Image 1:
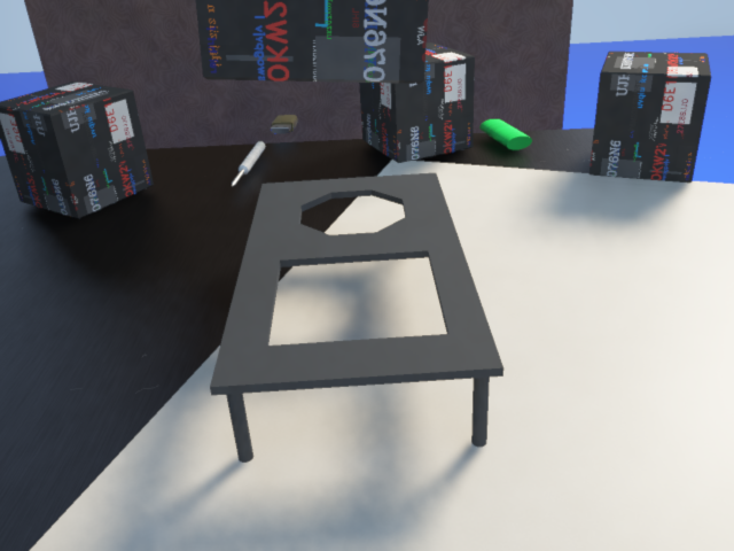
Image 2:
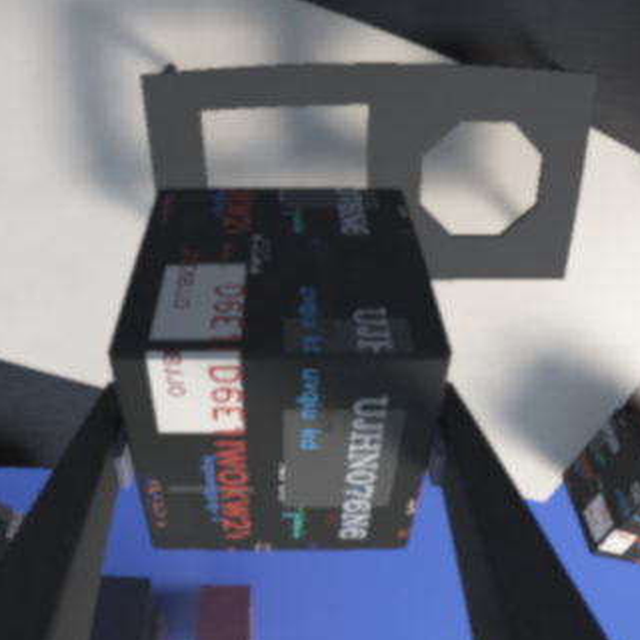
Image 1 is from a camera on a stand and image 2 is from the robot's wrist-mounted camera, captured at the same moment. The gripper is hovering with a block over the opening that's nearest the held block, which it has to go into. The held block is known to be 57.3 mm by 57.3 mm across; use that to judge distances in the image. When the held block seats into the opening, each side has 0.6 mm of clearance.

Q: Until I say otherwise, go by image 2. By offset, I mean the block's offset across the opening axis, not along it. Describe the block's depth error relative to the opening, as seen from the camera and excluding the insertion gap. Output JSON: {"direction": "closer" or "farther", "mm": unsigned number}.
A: {"direction": "closer", "mm": 5}
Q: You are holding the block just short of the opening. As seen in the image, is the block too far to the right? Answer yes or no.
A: No
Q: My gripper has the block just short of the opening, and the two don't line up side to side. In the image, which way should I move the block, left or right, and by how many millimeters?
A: Right, 3 mm
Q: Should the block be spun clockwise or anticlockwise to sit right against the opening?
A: anticlockwise
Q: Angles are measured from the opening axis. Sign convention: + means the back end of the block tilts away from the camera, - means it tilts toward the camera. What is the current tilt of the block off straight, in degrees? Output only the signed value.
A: +4
